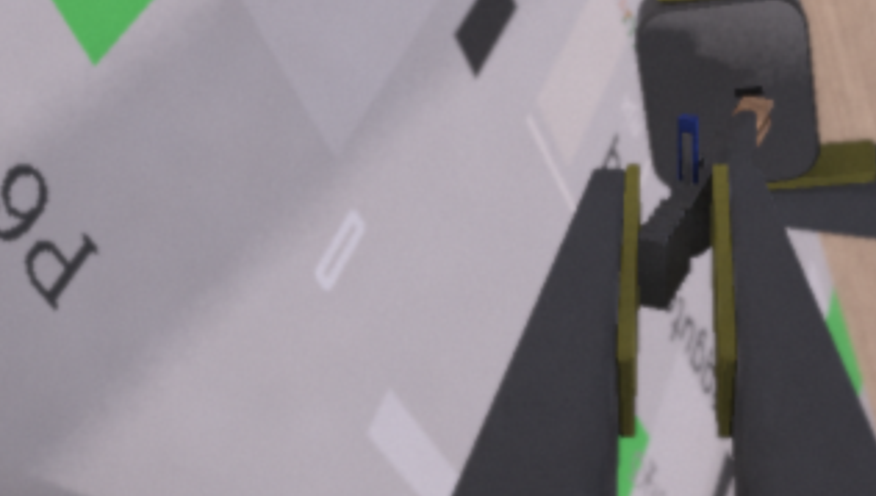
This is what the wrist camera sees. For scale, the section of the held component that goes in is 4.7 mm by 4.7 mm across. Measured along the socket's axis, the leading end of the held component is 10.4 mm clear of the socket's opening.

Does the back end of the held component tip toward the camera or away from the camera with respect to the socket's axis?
Away

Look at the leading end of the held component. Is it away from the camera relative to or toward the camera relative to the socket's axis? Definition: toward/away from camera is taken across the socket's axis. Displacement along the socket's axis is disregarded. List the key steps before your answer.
Tip at [758, 110], socket at [749, 100]
Gap along the axis ≈ 10.4 mm
Pushed straight in, it lands at [754, 88]
Its miss has a component of 10.6 px toward the camera
Scale that way ≈ 5.29 px/mm
Offset = 10.6 / 5.29 = 2.0 mm
=> Toward

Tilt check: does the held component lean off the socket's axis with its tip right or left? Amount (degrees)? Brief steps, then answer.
Tip at [758, 110]
50 mm back along its center line: [654, 269]
If it were straight, that would be at [784, 248]
The difference has a component of 133.4 px left
At about 7.72 px/mm, that's 133.4 / 7.72 = 17.3 mm
Its back end leans asin(17.3 / 50) = 20° that way, so its tip points right
=> 20° right
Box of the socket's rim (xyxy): [734, 86, 765, 114]
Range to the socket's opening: 20.7 cm
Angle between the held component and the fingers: 22°
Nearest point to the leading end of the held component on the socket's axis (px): [753, 122]
